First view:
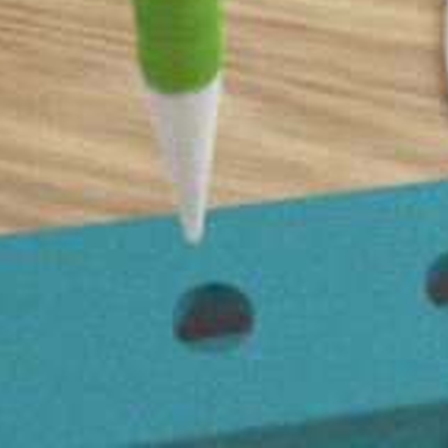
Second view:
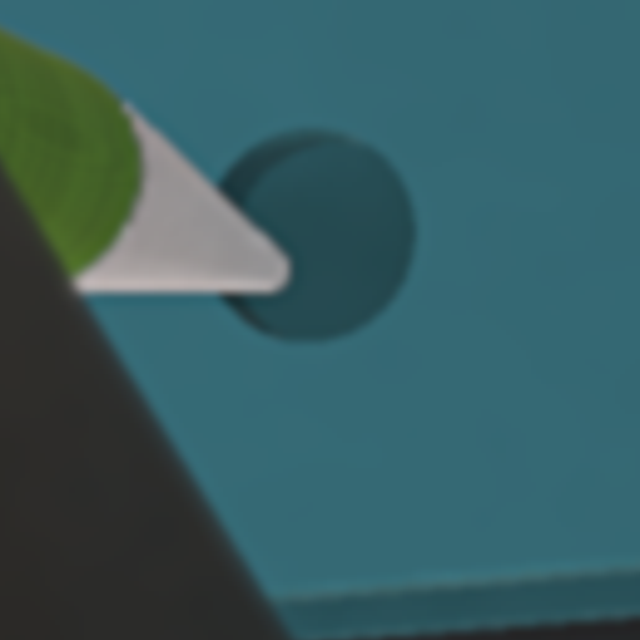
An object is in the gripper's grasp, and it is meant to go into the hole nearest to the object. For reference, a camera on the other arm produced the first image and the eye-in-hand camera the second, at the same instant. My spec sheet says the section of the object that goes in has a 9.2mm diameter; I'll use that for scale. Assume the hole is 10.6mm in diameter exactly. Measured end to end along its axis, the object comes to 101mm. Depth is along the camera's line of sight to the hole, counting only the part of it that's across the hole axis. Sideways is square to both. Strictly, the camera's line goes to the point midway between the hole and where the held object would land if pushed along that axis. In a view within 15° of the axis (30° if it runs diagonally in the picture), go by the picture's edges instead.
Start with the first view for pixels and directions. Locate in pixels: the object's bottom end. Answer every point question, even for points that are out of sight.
x=193, y=235
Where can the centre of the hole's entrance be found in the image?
x=212, y=317
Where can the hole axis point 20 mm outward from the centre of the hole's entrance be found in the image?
x=207, y=225
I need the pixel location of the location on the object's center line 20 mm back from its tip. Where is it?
x=186, y=135
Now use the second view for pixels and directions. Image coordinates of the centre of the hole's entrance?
x=308, y=235
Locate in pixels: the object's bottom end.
x=269, y=269
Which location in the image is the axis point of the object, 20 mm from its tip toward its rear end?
x=132, y=215
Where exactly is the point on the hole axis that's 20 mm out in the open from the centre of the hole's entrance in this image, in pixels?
x=184, y=181
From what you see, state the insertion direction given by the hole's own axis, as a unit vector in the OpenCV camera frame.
[0.43, 0.16, 0.89]
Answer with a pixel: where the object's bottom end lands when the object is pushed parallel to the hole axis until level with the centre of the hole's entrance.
x=348, y=301
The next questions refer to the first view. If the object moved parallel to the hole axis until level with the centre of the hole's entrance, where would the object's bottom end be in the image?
x=197, y=296
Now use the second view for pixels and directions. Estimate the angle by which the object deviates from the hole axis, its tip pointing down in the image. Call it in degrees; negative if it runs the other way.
0
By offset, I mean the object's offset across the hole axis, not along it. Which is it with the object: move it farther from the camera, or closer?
Move it farther from the camera, 3.1 mm.
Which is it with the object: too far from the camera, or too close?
Too close to the camera, 3.1 mm.
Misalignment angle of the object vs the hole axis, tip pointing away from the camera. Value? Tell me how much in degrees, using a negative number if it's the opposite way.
0
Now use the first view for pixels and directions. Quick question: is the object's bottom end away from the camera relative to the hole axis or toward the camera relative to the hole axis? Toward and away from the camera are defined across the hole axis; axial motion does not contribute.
away
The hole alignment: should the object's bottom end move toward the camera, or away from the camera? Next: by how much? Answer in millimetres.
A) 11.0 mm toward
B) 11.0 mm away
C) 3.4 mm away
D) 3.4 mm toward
D
